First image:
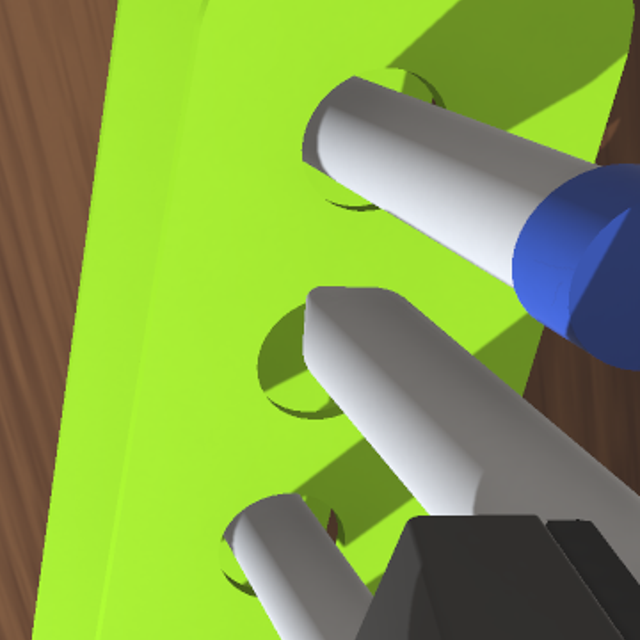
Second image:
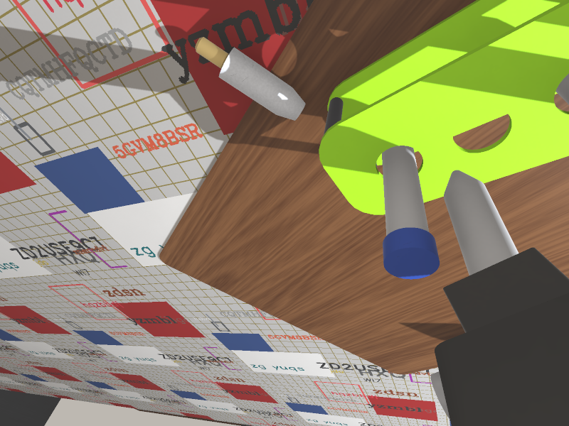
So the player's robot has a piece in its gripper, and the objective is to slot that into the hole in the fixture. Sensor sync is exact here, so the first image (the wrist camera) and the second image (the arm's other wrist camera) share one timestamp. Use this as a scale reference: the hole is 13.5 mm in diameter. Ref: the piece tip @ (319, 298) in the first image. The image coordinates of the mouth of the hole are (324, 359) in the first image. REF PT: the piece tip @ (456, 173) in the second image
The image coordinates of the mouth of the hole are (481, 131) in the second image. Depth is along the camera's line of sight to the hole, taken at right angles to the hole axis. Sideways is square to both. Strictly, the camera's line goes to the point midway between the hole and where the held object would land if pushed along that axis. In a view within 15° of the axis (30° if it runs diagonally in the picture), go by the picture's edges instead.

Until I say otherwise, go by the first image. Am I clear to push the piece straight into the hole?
Not yet. Move the piece 3.8 mm down in the image and 9.7 mm away from the camera. Then push it straight in.
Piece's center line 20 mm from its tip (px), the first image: (429, 408)
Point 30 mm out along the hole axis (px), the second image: (519, 209)
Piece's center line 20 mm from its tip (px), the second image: (477, 225)
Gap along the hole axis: 6.6 mm
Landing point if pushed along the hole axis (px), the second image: (451, 159)
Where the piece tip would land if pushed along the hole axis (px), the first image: (291, 273)
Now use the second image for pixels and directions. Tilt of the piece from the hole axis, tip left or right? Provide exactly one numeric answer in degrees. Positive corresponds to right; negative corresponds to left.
-2.4
